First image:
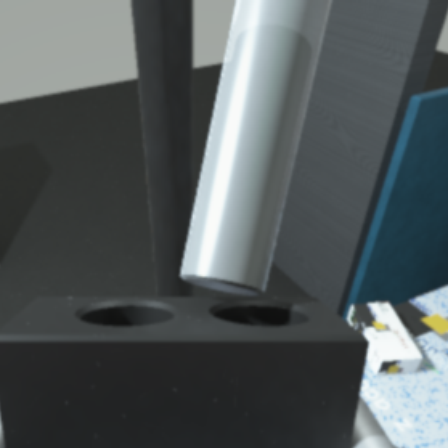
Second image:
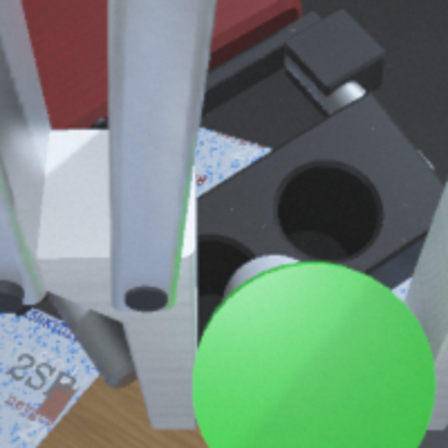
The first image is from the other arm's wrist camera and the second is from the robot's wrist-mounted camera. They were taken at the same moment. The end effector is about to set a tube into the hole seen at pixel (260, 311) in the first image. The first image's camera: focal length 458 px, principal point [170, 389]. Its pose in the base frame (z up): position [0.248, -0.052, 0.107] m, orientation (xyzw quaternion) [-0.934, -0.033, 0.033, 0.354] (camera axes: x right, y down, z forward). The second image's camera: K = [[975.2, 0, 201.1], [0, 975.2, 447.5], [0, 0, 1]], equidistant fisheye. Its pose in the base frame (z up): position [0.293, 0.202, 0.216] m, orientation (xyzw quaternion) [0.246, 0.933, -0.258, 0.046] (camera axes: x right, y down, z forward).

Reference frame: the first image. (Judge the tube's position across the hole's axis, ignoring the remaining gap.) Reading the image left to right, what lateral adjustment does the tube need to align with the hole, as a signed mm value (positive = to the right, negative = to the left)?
+11.8 mm
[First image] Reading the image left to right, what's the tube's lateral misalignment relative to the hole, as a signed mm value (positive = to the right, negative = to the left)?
-11.8 mm
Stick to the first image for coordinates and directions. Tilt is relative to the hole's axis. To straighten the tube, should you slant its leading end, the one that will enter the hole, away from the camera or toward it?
away
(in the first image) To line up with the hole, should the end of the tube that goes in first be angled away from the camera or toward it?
away
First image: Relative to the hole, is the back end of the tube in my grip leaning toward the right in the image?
Yes
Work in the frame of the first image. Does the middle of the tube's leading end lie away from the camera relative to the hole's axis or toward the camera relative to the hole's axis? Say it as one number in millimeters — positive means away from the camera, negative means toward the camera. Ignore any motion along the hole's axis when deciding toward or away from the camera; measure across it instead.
12.3
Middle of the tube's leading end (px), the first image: [221, 287]
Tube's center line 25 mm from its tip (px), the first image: [239, 202]
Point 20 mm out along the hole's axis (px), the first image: [267, 236]
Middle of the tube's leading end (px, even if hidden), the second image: [274, 307]
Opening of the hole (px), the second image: [209, 287]
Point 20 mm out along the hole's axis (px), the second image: [209, 264]
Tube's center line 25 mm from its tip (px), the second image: [279, 316]
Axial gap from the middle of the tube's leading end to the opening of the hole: 4.0 mm
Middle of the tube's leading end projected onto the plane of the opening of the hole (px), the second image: [273, 311]
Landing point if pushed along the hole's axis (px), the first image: [220, 300]
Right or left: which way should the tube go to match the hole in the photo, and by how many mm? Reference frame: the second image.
Left, 16.5 mm
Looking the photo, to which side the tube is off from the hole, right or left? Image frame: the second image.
Right
